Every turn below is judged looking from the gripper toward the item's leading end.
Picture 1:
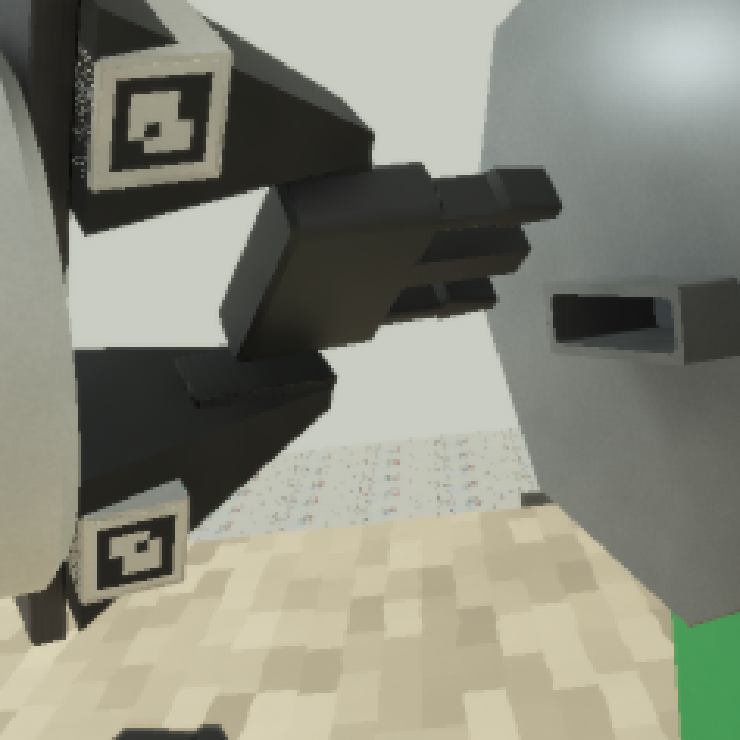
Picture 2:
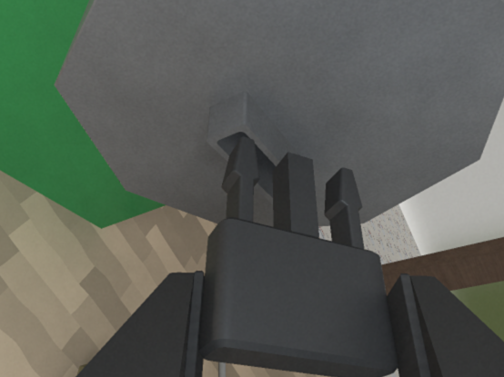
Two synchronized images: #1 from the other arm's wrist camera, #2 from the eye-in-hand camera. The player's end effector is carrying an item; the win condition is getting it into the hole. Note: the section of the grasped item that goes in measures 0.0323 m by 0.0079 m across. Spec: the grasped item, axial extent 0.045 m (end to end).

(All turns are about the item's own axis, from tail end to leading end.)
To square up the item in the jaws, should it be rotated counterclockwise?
yes
